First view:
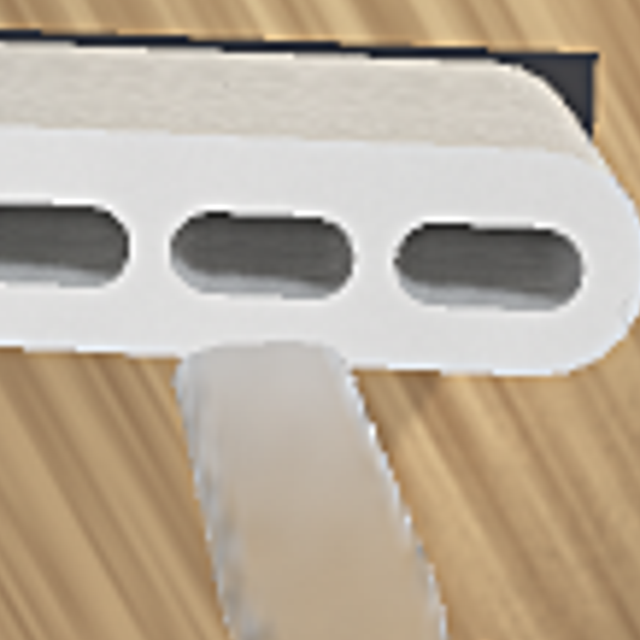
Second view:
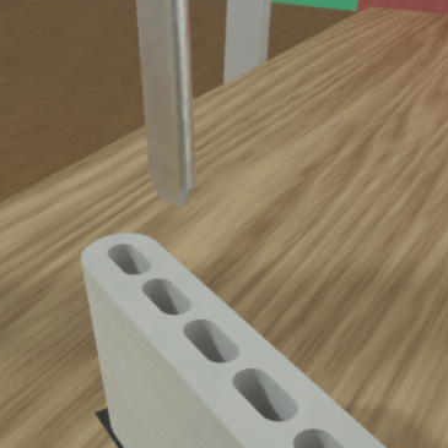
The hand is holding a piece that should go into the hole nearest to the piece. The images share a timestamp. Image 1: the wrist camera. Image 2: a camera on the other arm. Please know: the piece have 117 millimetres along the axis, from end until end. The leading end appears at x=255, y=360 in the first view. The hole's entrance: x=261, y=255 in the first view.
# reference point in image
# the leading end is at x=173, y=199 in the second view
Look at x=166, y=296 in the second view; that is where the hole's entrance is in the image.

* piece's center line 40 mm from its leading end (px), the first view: x=319, y=567
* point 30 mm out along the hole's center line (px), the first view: x=258, y=336
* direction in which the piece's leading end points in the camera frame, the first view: [0.04, -0.18, 0.98]
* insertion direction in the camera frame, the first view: [0.15, -0.10, 0.98]
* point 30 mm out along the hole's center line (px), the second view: x=153, y=167
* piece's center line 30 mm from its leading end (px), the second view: x=163, y=40
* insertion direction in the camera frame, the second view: [0.09, 0.80, 0.59]
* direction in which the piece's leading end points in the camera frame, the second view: [0.07, 0.88, 0.48]
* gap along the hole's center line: 22.1 mm
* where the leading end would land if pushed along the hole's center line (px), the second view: x=181, y=290
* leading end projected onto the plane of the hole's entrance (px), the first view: x=258, y=298

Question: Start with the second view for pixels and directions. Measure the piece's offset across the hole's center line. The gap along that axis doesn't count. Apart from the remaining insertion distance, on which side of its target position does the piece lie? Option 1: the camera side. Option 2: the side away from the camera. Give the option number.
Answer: 2

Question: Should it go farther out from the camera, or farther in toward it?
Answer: Farther in toward the camera, 1.5 mm.

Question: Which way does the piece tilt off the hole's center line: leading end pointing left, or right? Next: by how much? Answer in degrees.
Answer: left, 2°

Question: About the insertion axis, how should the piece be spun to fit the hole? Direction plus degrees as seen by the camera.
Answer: CW 5°

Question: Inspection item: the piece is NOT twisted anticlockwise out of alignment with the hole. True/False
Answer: False

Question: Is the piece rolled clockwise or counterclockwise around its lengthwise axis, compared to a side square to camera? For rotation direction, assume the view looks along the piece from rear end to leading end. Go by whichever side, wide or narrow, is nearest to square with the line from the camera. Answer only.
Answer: counterclockwise

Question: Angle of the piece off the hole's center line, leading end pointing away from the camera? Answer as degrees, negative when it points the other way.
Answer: -8

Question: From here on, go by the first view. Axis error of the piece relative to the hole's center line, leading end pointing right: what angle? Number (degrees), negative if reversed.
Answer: -6

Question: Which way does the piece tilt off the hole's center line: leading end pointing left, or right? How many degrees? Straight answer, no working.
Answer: left, 6°
